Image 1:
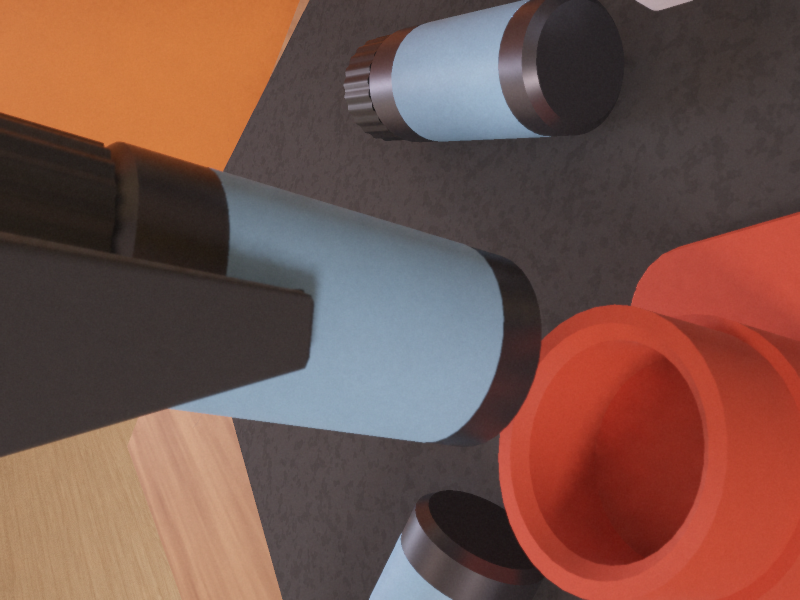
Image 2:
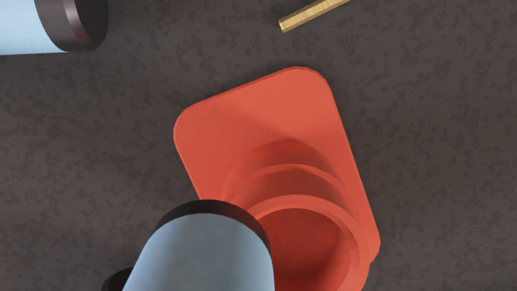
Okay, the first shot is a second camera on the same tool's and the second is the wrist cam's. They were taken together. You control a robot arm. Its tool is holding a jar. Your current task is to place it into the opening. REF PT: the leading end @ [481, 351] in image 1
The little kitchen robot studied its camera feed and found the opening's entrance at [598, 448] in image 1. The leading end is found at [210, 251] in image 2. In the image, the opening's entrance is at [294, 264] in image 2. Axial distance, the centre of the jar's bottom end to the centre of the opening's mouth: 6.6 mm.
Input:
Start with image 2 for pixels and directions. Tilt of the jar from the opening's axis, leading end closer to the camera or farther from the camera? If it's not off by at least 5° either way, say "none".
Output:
none
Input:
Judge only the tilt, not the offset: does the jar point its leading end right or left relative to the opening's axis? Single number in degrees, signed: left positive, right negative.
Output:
0
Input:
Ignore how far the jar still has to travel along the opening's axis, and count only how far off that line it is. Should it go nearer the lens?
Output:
No
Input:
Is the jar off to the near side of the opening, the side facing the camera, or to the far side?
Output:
near
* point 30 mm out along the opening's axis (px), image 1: [423, 422]
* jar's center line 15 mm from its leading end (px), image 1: [401, 333]
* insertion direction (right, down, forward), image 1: [0.80, 0.19, 0.57]
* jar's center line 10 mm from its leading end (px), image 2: [205, 276]
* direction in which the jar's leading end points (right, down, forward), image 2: [-0.01, -0.28, 0.96]
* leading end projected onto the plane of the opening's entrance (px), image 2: [213, 237]
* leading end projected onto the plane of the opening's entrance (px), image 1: [513, 358]
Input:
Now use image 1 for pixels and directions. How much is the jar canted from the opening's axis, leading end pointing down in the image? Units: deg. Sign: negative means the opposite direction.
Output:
0
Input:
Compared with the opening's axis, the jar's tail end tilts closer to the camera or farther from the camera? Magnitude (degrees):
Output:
0°
